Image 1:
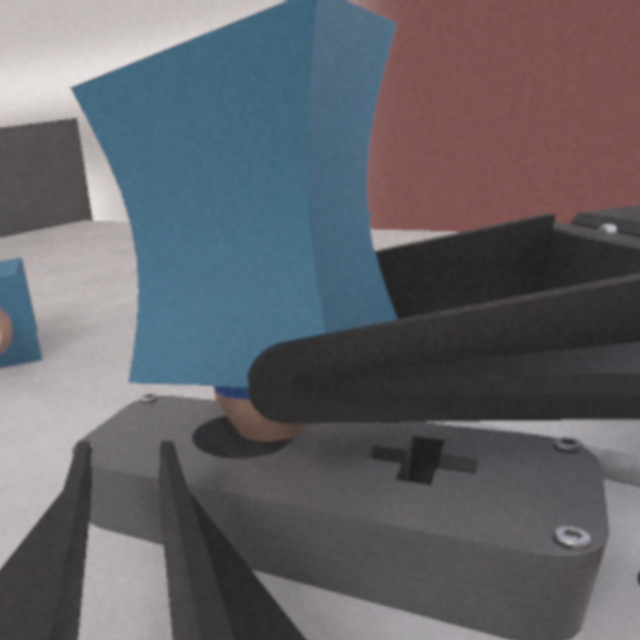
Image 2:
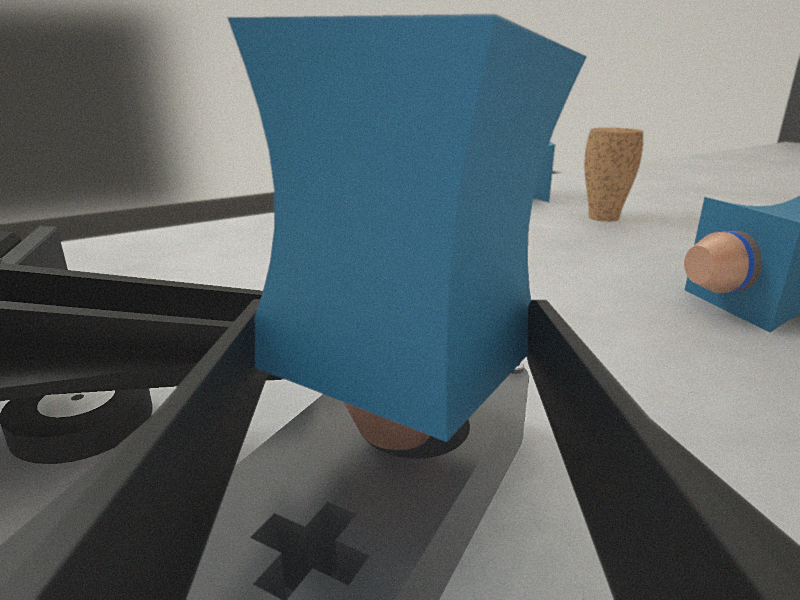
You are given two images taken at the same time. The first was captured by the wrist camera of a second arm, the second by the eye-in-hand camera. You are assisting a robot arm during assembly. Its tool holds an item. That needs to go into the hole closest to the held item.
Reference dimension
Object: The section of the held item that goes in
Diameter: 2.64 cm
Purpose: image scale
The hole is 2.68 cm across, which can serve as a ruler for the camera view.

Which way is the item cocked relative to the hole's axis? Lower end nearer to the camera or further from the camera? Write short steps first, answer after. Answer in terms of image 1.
If it were straight, the item would be seen about 64° from end-on
It's seen about 67° from end-on
Its tail end leans 67 - 64 = 3° further from the camera, so its lower end points nearer to the camera
=> nearer
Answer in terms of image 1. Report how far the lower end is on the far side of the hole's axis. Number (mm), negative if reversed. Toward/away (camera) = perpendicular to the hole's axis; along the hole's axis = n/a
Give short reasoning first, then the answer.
Image 1: lower end at [272, 427], hole at [242, 434]
Image 2: lower end at [394, 428], hole at [415, 423]
Let g be the gap along the axis, d the offset away from image 1's camera, and s the offset to the right in image 1
s ≈ 7.7 mm
In image 1 it looks 1.2 mm out along the axis: 0.89 g + 0.45 d - 0.01 s = 1.2
In image 2 it looks -4.6 mm across the axis (right is positive): 1.0 d - 0.07 s = -4.6
Solving: g = 3.5 mm, d = -4.1 mm
=> -4.1
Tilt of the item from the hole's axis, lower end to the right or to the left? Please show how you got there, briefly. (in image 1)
Lower end at [272, 427]
50 mm back along its center line: [251, 220]
If it were straight, that would be at [265, 219]
The difference has a component of 13.7 px to the left
At about 4.75 px/mm, that's 13.7 / 4.75 = 2.9 mm
Its tail end leans asin(2.9 / 50) = 3° that way, so its lower end points to the right
=> right
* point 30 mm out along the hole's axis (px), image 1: [235, 324]
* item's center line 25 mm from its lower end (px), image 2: [402, 328]
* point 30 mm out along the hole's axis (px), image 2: [416, 310]
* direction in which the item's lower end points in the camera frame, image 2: [-0.07, 0.94, 0.34]
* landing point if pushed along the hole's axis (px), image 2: [394, 441]
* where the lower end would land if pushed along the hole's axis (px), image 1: [272, 440]
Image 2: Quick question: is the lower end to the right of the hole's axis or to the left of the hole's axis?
left
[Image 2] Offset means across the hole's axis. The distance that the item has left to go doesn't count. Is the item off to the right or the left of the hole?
It's off to the left.
